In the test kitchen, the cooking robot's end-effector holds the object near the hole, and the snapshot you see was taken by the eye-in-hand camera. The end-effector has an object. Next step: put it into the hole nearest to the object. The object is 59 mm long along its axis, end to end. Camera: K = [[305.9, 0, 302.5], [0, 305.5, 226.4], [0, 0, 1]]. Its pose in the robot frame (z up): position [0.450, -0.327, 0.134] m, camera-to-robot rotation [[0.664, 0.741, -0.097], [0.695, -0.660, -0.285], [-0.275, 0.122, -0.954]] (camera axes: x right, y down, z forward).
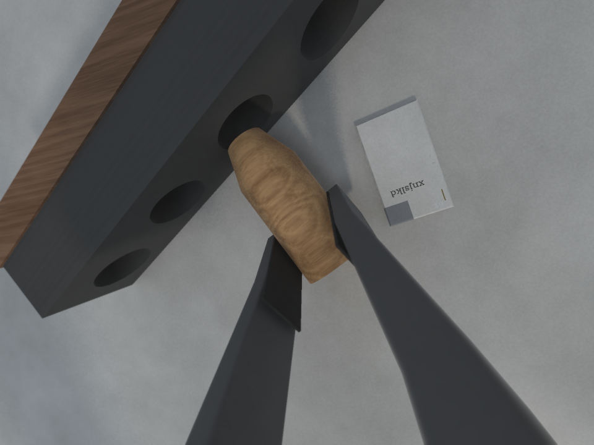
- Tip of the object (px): [244, 141]

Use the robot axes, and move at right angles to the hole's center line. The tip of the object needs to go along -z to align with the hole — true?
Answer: No
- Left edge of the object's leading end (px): [229, 153]
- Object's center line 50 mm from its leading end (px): [322, 244]
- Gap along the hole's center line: 2.3 mm
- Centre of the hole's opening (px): [246, 123]

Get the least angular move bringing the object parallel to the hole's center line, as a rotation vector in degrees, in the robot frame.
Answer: [0, -1, 5]

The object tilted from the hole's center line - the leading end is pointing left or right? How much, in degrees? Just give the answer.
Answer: Right, 5 degrees

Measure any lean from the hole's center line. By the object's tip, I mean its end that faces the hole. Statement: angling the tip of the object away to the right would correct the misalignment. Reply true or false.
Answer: false
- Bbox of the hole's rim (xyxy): [217, 94, 272, 149]

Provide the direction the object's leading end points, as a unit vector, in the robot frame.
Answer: [-1.00, 0.09, 0.02]
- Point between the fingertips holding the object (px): [313, 226]

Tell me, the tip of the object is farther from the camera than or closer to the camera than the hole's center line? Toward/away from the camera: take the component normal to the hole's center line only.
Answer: Farther

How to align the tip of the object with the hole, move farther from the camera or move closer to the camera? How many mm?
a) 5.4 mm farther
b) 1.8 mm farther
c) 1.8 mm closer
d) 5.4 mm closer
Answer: d
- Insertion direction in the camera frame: [-0.66, -0.74, 0.10]
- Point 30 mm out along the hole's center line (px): [299, 182]
